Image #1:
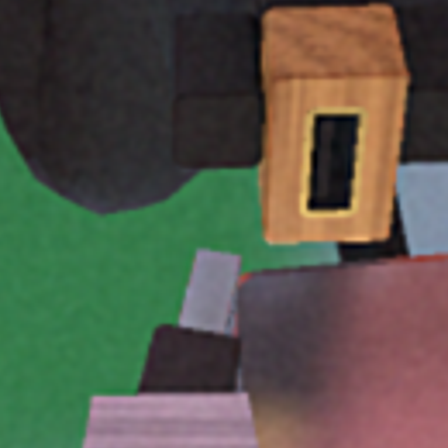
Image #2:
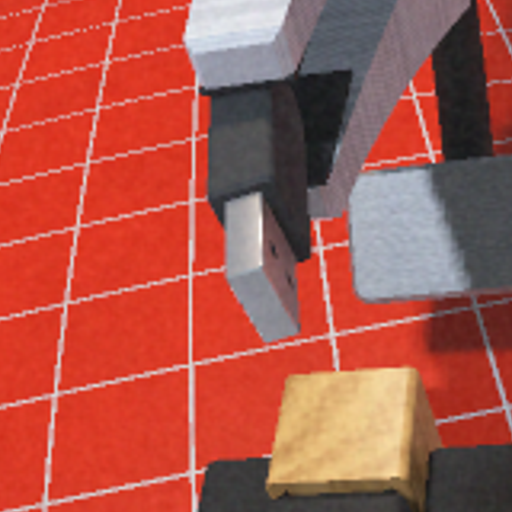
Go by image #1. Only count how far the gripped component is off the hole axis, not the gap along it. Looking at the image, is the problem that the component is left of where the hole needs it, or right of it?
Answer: It's left of it.

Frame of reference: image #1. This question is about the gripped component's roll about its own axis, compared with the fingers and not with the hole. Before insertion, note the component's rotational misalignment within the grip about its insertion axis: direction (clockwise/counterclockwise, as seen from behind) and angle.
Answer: Clockwise, 4°

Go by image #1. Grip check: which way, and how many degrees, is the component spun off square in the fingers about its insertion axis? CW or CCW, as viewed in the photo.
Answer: CW 4°

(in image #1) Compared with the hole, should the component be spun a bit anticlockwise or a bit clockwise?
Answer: anticlockwise

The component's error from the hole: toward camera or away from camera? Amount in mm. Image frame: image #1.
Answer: Away from camera, 5 mm.

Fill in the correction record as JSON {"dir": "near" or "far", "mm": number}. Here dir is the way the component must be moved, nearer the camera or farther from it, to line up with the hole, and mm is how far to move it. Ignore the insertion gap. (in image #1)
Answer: {"dir": "near", "mm": 5}

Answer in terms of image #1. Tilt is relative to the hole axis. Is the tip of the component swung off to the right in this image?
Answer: Yes.

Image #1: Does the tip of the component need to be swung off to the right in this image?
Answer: No.

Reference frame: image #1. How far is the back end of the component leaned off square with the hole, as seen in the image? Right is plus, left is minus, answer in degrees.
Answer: -12°
